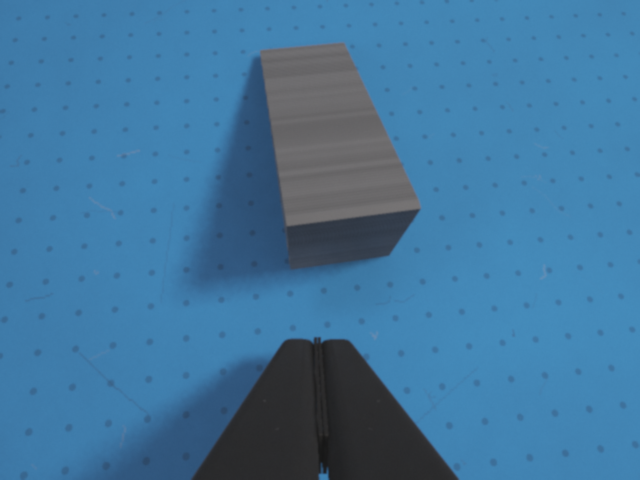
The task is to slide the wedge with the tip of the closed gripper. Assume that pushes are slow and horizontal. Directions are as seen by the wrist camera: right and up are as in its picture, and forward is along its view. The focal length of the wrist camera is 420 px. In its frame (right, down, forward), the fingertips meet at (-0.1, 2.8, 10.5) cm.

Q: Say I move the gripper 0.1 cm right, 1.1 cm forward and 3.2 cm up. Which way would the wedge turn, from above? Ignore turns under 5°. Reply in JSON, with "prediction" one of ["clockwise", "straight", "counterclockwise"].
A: {"prediction": "straight"}

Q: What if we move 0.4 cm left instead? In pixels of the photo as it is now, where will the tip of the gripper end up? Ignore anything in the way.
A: (300, 351)

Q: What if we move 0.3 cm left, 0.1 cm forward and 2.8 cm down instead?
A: (304, 461)
